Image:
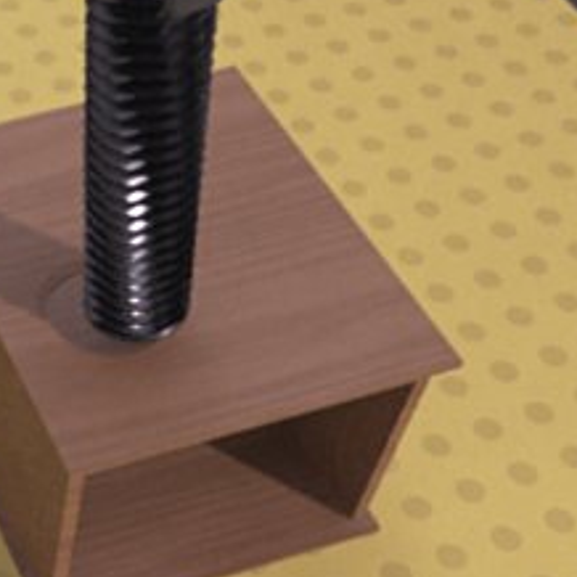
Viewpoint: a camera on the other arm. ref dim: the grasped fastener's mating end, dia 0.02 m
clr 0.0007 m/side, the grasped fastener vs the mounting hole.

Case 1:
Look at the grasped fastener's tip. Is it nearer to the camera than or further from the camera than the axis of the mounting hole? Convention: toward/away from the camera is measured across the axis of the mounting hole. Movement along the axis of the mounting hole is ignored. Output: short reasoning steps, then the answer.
Bottom at (136, 307), mounting hole at (103, 306)
Gap along the axis ≈ 3.1 mm
Pushed straight in, it lands at (134, 318)
Its miss has a component of 7.2 px nearer to the camera
Scale that way ≈ 3.91 px/mm
Offset = 7.2 / 3.91 = 1.8 mm
Answer: nearer
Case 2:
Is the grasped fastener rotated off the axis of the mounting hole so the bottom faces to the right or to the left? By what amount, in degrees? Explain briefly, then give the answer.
Bottom at (136, 307)
50 mm back along its center line: (147, 83)
If it were straight, that would be at (177, 90)
The difference has a component of 31.3 px to the left
At about 6.47 px/mm, that's 31.3 / 6.47 = 4.8 mm
Its rear end leans asin(4.8 / 50) = 6° that way, so its bottom points to the right
Answer: right, 6 deg
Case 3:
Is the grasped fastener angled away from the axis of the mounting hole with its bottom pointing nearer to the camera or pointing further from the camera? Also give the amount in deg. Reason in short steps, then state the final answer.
If it were straight, the grasped fastener would be seen about 43° from end-on
It's seen about 45° from end-on
Its rear end leans 45 - 43 = 2° further from the camera, so its bottom points nearer to the camera
Answer: nearer, 2 deg
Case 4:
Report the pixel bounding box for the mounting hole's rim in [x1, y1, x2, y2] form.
[46, 265, 160, 349]
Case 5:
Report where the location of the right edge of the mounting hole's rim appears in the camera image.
(160, 314)
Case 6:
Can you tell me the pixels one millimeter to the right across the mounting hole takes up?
5.3
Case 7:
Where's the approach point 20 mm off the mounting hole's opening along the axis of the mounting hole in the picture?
(115, 230)
